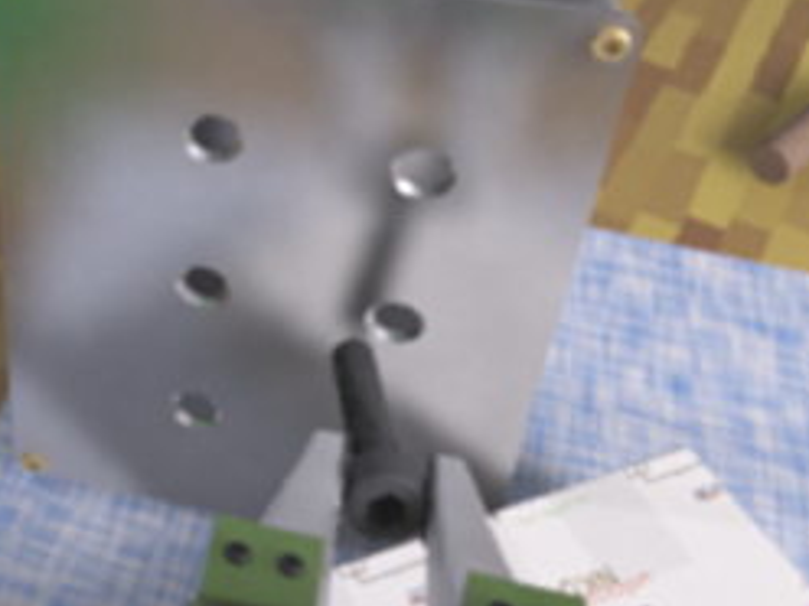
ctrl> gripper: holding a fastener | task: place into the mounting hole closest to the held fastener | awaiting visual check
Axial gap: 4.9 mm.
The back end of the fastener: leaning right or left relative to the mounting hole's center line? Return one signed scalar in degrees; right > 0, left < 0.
+11
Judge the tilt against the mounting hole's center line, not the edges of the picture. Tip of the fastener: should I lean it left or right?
Right.
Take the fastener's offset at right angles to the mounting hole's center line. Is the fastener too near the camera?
No
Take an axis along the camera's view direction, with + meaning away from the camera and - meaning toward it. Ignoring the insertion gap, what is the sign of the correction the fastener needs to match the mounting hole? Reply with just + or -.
-
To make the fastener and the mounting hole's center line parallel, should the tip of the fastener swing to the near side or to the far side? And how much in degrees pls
Near side, 15°
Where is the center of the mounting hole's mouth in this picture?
(395, 322)
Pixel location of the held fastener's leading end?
(352, 355)
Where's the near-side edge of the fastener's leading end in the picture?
(353, 337)
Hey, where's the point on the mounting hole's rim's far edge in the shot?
(393, 338)
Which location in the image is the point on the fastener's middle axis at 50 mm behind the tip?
(386, 508)
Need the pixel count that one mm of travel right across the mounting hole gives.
4.6
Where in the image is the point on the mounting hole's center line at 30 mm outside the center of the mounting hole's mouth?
(386, 430)
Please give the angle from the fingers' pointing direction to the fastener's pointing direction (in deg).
10°
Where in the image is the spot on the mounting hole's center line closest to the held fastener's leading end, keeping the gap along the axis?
(394, 339)
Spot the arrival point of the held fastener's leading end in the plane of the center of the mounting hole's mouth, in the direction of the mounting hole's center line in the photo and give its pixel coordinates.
(354, 339)
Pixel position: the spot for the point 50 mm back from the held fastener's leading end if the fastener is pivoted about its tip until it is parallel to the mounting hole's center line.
(328, 551)
